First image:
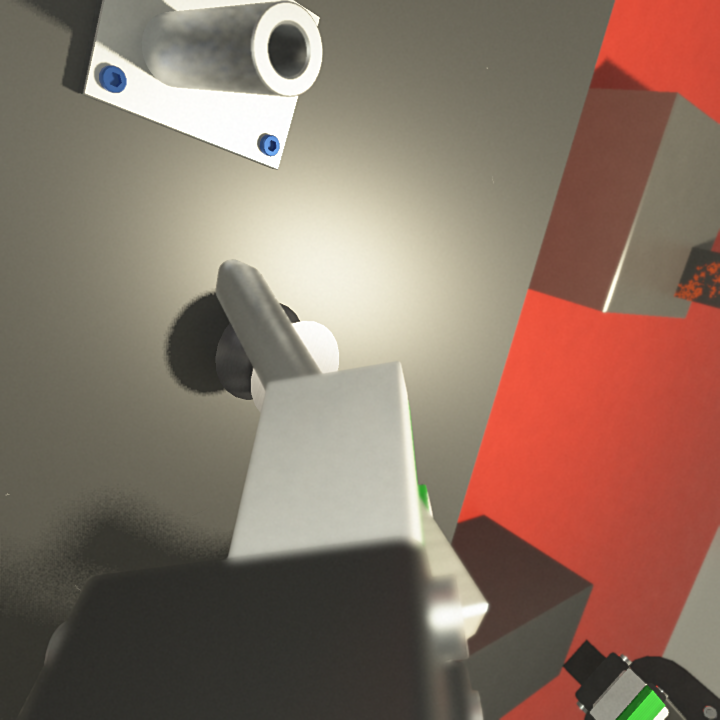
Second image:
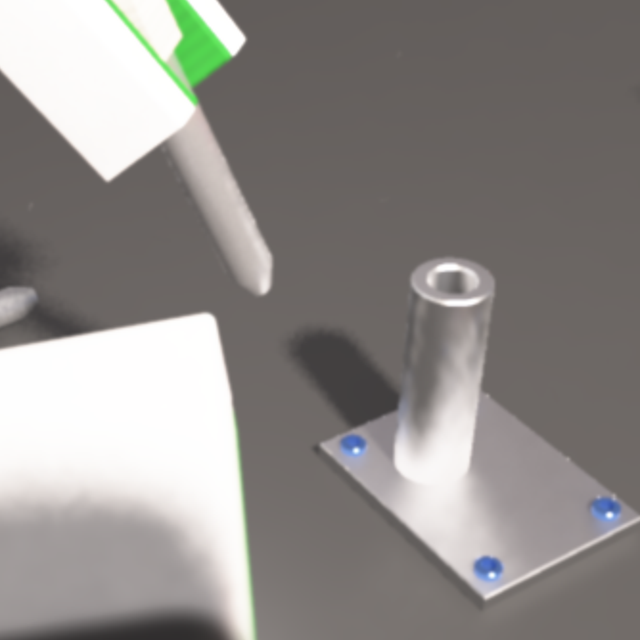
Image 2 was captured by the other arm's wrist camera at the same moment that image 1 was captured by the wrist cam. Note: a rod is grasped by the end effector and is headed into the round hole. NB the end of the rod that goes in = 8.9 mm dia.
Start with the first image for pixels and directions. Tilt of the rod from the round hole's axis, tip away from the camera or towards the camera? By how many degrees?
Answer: 8° away

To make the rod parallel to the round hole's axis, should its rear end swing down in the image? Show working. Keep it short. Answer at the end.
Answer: Tip at (230, 269)
20 mm back along its center line: (268, 337)
If it were straight, that would be at (293, 299)
The difference has a component of 41.2 px down in the image
At about 5.9 px/mm, that's 41.2 / 5.9 = 7.0 mm
Its rear end leans asin(7.0 / 20) = 20° that way, so its tip points up in the image
Answer: No

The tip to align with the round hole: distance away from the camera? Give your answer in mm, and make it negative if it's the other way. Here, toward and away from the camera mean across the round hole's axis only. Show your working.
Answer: The first image: tip at (230, 269), round hole at (289, 50)
The second image: tip at (259, 287), round hole at (452, 279)
Let g be the gap along the axis, d the offset away from the first image's camera, and s the offset downward in the first image
s ≈ 41.1 mm
In the first image it looks -12.8 mm out along the axis: 0.58 g + 0.79 d - 0.22 s = -12.8
In the second image it looks -4.6 mm out along the axis: 0.83 g - 0.35 d - 0.44 s = -4.6
Solving: g = 10.9 mm, d = -12.7 mm
Answer: 12.7
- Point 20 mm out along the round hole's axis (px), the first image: (357, 50)
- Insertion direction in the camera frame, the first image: [-0.65, -0.35, 0.68]
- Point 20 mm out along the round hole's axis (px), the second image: (463, 193)
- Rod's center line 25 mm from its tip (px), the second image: (210, 189)
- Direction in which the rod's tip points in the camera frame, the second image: [0.40, 0.61, 0.68]
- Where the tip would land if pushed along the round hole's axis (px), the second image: (258, 332)
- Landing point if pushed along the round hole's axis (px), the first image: (202, 257)

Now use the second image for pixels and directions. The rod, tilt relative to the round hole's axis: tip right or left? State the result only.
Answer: Right
